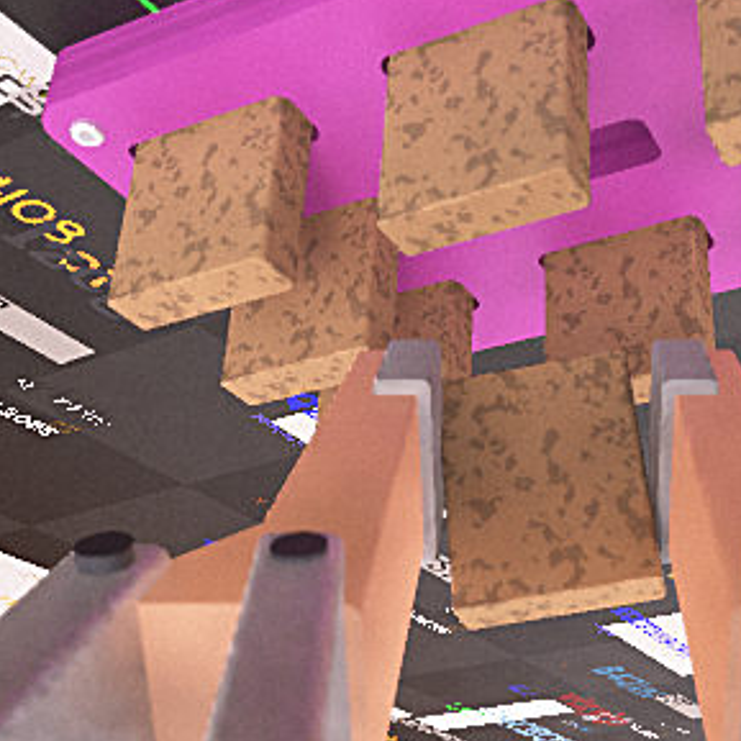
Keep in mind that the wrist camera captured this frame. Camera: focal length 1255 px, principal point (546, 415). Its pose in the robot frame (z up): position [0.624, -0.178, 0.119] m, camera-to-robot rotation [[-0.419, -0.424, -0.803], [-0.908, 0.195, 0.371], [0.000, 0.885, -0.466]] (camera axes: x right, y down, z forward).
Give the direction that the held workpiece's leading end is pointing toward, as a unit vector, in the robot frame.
[0.05, 0.10, -0.99]

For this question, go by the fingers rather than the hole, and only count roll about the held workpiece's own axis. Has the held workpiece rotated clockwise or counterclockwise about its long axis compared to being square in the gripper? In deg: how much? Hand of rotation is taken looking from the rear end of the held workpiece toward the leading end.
counterclockwise, 10 deg

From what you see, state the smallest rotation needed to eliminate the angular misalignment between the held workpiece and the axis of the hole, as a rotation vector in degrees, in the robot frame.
[-6, 3, 0]

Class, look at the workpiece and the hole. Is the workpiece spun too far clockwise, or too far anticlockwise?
clockwise

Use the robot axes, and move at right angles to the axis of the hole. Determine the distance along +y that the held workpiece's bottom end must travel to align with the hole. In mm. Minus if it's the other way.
-4.7

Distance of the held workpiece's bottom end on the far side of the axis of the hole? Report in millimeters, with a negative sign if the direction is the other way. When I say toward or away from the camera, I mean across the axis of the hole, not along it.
2.8

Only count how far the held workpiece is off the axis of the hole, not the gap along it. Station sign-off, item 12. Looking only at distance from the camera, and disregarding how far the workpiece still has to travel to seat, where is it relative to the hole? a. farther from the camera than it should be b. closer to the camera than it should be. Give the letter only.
a

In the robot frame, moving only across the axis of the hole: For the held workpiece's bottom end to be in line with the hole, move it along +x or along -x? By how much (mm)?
+x, 1.0 mm

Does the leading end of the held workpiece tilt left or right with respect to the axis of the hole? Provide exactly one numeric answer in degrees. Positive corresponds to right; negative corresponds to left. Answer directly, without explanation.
-6

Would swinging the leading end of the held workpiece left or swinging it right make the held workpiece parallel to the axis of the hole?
right

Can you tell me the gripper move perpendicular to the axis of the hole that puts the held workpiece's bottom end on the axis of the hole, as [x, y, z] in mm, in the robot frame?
[1.0, -4.7, 0.0]
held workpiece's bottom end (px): (533, 379)
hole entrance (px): (563, 163)
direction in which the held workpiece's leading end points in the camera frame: [-0.11, -0.88, 0.46]
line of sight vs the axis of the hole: 51 deg
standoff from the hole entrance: 31.7 mm
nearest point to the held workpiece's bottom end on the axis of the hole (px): (565, 367)
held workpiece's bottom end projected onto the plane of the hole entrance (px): (534, 177)
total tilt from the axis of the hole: 6 deg
